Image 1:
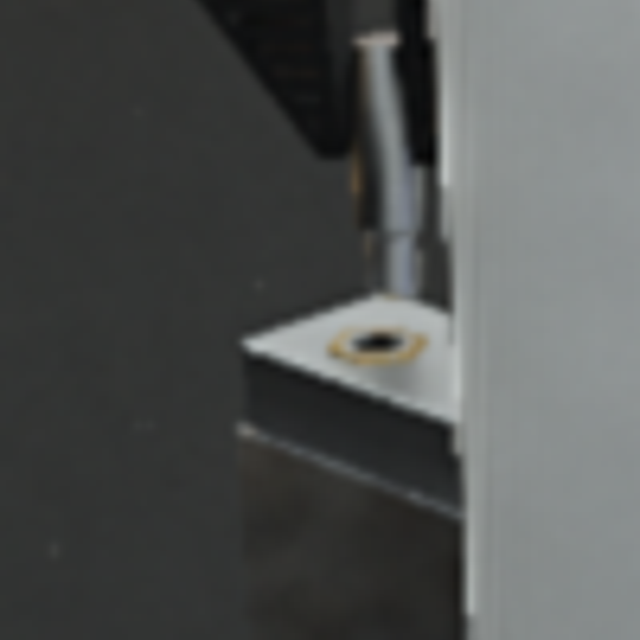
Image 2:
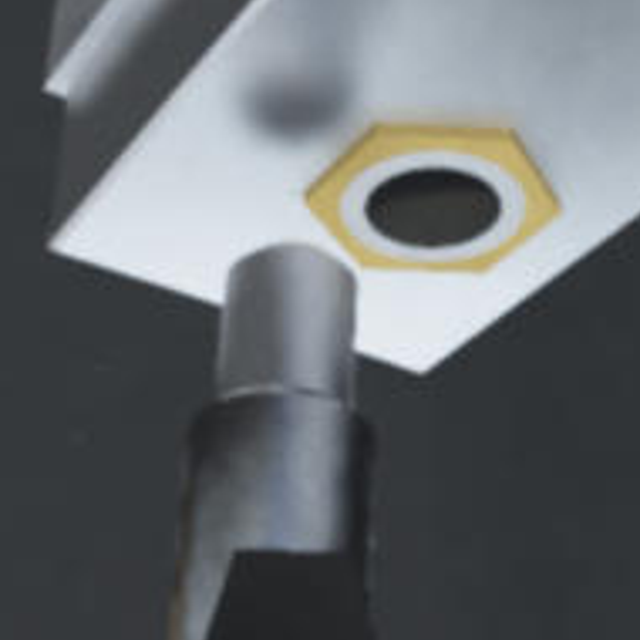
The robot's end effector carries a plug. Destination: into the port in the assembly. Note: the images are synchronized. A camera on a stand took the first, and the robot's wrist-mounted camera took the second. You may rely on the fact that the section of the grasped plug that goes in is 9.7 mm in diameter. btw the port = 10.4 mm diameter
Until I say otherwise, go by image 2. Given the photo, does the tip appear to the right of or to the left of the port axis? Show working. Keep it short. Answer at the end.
Tip at (292, 266), port at (433, 208)
Gap along the axis ≈ 5.9 mm
Pushed straight in, it lands at (294, 202)
Its miss has a component of 139.1 px left
Scale that way ≈ 13.33 px/mm
Offset = 139.1 / 13.33 = 10.4 mm
=> Left

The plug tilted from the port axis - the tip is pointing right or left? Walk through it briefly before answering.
Tip at (292, 266)
20 mm back along its center line: (276, 516)
If it were straight, that would be at (287, 512)
The difference has a component of 11.4 px left
At about 14.84 px/mm, that's 11.4 / 14.84 = 0.8 mm
Its tail end leans asin(0.8 / 20) = 2° that way, so its tip points right
=> Right

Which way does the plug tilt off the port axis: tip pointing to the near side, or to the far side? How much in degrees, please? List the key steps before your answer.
If it were straight, the plug would be seen about 55° from end-on
It's seen about 57° from end-on
Its tail end leans 57 - 55 = 2° to the far side, so its tip points to the near side
=> Near side, 2 degrees

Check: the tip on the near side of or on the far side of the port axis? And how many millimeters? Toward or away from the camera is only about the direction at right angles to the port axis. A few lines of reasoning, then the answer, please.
Image 2: tip at (292, 266), port at (433, 208)
Image 1: tip at (394, 295), port at (377, 343)
Let g be the gap along the axis, d the offset away from image 2's camera, and s the offset to the right in image 2
s ≈ -10.4 mm
In image 2 it looks 3.9 mm out along the axis: 0.8 g + 0.6 d + 0.03 s = 3.9
In image 1 it looks 3.7 mm across the axis (right is positive): -0.96 d - 0.28 s = 3.7
Solving: g = 5.9 mm, d = -0.8 mm
=> Near side, 0.8 mm
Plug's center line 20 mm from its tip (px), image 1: (388, 194)
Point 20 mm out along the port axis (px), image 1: (372, 242)
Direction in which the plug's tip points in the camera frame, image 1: [0.06, 0.95, 0.31]
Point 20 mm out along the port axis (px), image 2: (440, 441)
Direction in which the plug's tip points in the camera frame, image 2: [0.05, -0.93, 0.36]
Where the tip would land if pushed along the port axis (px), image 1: (396, 324)
